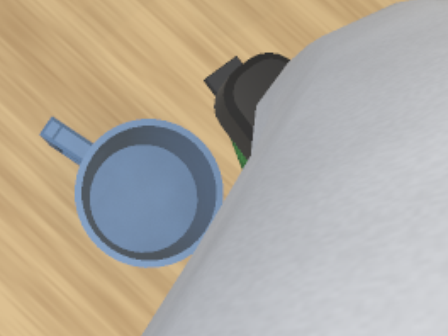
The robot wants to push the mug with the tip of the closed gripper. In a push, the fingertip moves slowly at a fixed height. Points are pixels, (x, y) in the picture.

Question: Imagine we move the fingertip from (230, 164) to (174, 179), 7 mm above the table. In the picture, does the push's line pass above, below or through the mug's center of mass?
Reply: Through it

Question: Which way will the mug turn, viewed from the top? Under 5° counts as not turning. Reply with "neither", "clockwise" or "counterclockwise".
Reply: neither
